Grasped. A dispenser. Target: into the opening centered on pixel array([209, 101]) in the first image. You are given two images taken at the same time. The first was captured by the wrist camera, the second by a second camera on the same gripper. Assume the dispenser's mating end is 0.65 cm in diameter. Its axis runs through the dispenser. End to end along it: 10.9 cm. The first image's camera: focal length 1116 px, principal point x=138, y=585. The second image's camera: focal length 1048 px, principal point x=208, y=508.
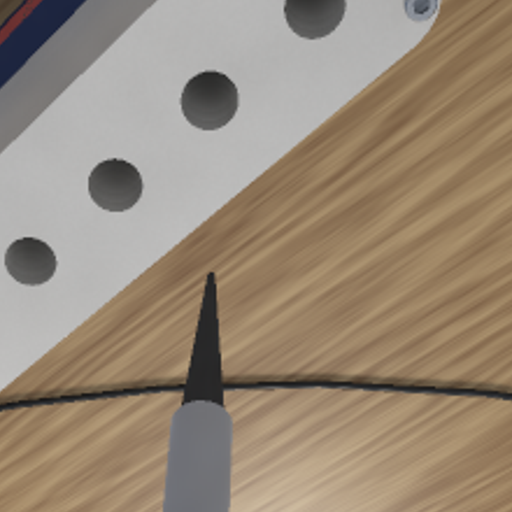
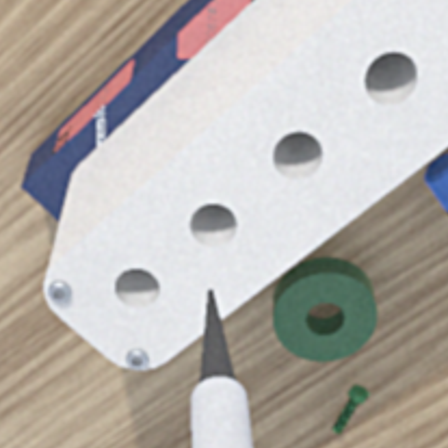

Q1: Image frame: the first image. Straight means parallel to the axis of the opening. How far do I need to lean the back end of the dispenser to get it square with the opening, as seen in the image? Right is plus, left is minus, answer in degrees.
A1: 4°
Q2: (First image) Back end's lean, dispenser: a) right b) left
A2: b
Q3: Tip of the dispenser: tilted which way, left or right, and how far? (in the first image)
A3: 4° to the right
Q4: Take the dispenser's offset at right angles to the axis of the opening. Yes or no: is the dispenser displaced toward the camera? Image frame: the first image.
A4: No
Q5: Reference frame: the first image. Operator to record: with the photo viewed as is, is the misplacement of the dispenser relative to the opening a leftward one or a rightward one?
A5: Leftward
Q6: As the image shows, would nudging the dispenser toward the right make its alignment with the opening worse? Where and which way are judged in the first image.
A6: No
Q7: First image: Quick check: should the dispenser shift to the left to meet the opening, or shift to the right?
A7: It should shift to the right.
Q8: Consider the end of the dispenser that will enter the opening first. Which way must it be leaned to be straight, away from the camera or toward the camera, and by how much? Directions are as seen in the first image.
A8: Away from the camera, 5°
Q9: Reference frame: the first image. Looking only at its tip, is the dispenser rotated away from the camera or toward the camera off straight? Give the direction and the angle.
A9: Toward the camera, 5°
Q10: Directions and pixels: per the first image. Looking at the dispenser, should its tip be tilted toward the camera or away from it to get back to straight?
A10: away
